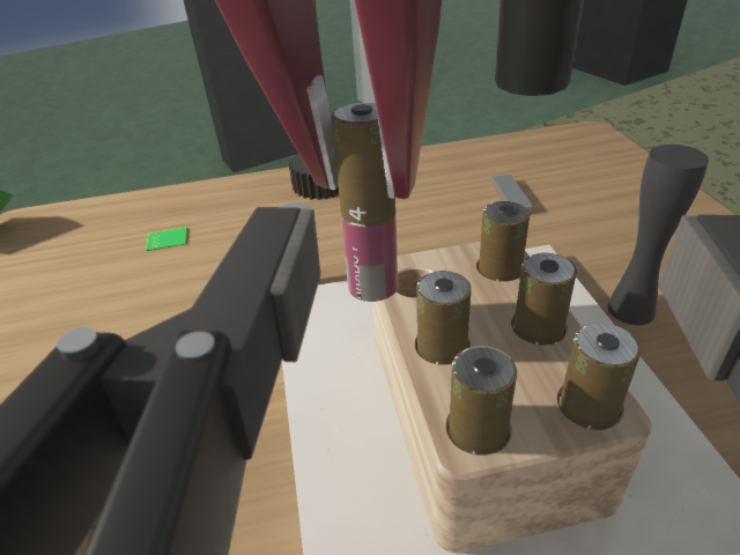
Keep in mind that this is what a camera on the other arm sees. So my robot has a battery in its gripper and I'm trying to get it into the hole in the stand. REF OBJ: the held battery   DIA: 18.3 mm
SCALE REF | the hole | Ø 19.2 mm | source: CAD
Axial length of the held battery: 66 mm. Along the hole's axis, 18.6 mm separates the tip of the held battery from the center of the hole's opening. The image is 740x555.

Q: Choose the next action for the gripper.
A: Swing the battery's upper end 3.0° nearer to the camera, pivoting on its leading end. Shift the battery 16 mm to the right and 25 mm further from the camera. Then guide it straight in.
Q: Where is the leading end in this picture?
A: [373, 287]
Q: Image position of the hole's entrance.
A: [415, 281]
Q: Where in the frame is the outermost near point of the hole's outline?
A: [416, 296]
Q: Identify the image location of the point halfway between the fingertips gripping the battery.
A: [365, 187]
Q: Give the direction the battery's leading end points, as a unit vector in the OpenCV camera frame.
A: [0.05, 0.81, 0.58]
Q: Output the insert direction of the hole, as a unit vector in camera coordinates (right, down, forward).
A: [0.06, 0.78, 0.62]
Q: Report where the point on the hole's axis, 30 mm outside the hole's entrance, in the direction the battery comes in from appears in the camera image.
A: [414, 221]
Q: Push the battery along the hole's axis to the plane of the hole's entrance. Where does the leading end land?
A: [375, 324]
